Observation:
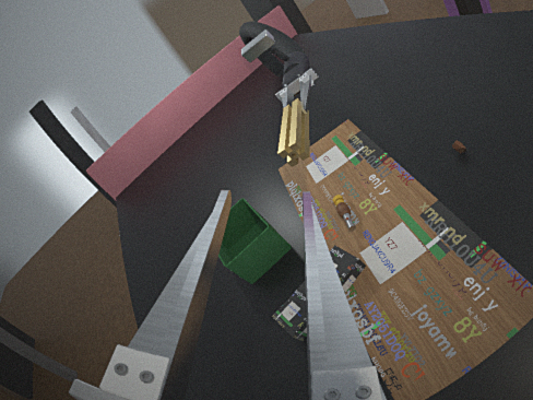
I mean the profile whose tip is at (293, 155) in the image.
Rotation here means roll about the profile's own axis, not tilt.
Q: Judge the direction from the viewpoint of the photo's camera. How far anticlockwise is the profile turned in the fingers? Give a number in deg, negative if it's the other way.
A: 0

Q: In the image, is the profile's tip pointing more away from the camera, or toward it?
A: toward

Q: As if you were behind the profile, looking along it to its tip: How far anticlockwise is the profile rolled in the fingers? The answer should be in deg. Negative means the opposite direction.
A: 0
